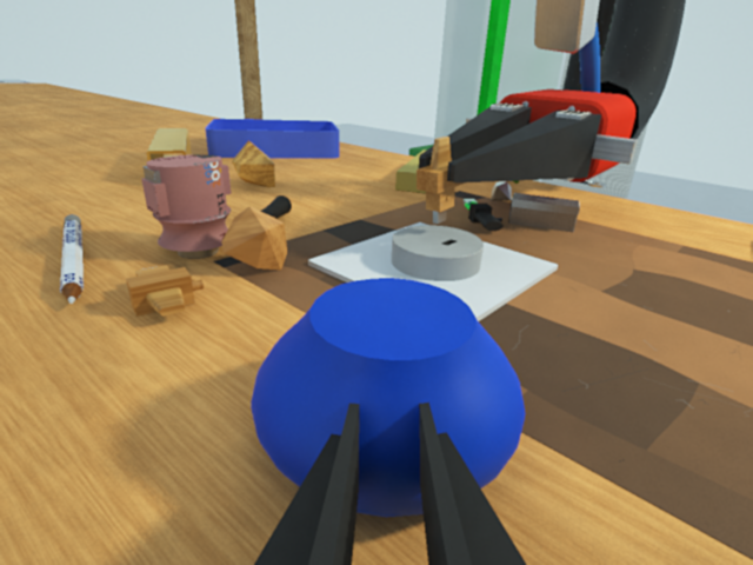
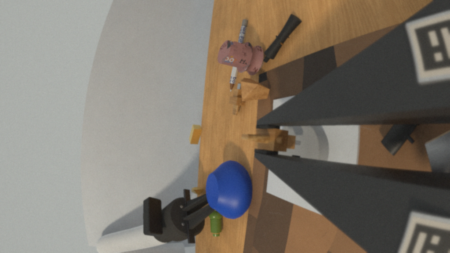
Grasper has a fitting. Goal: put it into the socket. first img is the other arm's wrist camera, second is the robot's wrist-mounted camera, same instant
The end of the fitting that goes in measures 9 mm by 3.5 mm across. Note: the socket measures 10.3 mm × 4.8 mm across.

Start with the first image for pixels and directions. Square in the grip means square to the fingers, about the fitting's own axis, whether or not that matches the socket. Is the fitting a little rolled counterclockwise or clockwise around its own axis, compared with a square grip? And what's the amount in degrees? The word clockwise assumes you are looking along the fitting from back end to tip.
Hard to tell from this view: somewhere between 22 degrees clockwise and 6 degrees counterclockwise. A closer look or another angle would help.
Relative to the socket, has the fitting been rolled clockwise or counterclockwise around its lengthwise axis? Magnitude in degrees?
Can't tell exactly from this view: probably between 11 degrees clockwise and 17 degrees counterclockwise. A closer look or another angle would help.
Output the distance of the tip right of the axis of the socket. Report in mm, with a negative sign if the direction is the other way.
-6.7
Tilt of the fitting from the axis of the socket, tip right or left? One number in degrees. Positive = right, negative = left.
4
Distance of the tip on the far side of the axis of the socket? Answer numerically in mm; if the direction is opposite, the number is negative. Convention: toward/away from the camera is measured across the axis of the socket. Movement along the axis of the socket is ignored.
13.0
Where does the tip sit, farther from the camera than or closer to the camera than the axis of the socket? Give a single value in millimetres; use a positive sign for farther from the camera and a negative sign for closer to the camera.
13.0
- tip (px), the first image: (439, 221)
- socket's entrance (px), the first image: (449, 242)
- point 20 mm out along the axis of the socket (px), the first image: (453, 207)
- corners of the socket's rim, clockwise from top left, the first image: (440, 243), (451, 239), (458, 241), (447, 245)
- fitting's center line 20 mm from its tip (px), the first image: (440, 186)
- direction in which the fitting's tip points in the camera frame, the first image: [0.03, 0.88, 0.47]
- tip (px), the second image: (297, 143)
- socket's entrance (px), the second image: (295, 158)
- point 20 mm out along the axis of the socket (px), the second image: (277, 158)
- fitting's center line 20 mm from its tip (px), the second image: (276, 140)
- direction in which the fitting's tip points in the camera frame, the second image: [0.93, 0.13, 0.35]
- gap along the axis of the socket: 7.5 mm
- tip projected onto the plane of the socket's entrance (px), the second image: (303, 143)
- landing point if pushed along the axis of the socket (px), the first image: (438, 233)
